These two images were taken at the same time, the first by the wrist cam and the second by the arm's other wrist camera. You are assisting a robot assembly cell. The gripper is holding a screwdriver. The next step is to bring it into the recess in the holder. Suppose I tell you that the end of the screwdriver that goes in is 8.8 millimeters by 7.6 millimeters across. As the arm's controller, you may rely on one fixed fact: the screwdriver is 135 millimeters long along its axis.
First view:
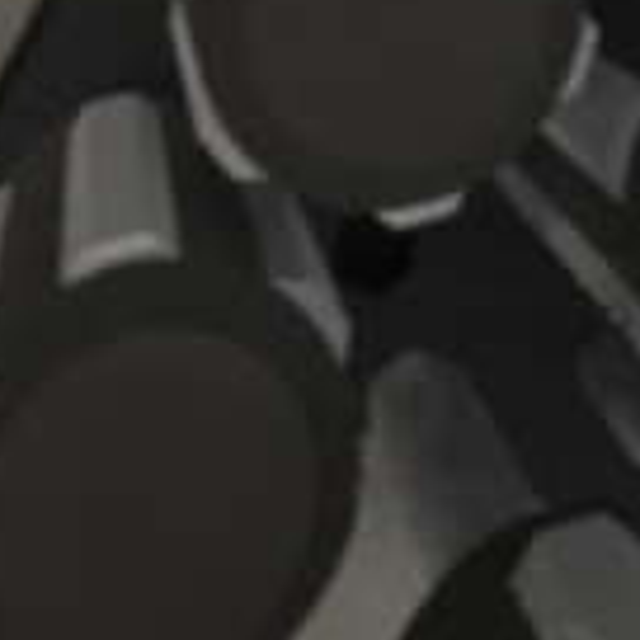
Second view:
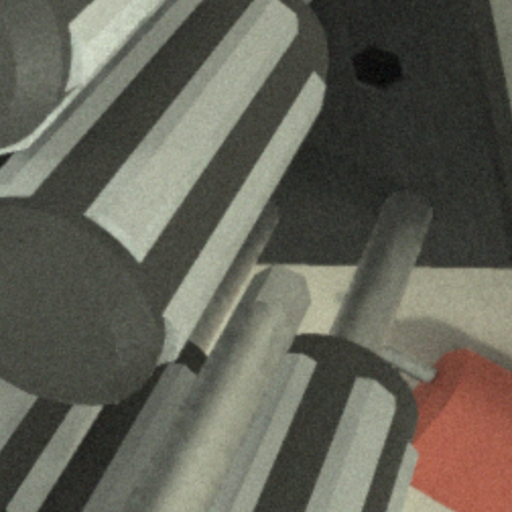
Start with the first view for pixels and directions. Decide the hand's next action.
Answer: Shift the screwdriver 4.3 mm right and 1.9 mm down in the image. Then slide it straight in.
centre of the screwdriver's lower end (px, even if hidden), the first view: (414, 400)
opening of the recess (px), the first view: (375, 250)
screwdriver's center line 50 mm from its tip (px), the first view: (524, 620)
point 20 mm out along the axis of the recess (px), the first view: (397, 293)
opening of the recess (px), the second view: (375, 69)
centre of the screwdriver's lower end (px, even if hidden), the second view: (283, 285)
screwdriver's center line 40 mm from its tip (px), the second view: (187, 469)
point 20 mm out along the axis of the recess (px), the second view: (349, 118)
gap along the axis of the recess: 65.0 mm
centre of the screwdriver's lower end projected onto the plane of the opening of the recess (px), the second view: (382, 91)
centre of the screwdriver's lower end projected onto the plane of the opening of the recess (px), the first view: (337, 234)
